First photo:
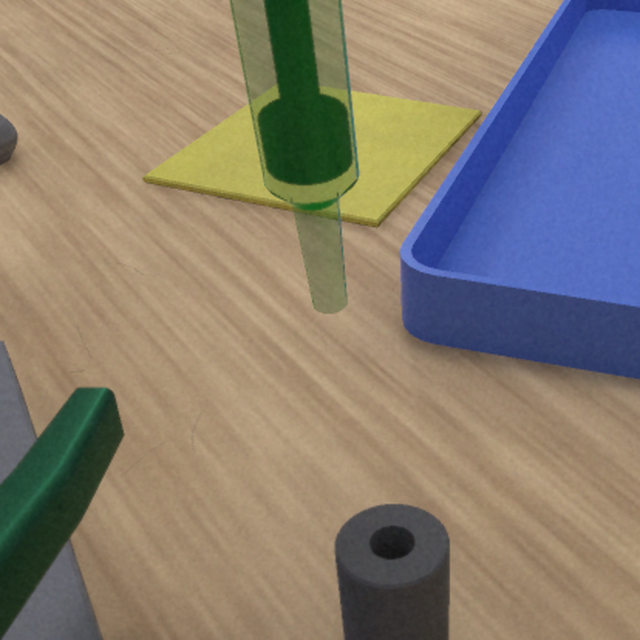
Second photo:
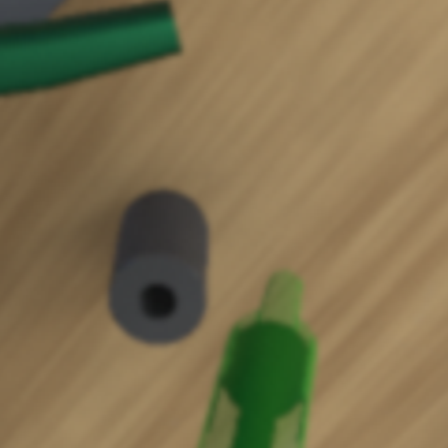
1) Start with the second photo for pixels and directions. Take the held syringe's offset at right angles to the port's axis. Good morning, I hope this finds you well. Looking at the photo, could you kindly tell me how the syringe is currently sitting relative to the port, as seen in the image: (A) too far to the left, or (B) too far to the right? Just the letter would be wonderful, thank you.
B
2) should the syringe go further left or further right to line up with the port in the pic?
further left
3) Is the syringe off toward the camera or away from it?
toward
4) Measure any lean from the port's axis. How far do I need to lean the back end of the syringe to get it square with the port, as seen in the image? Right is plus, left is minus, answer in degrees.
7°
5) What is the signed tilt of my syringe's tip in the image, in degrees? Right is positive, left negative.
7°
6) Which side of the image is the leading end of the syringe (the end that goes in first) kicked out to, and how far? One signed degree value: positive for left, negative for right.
-7°
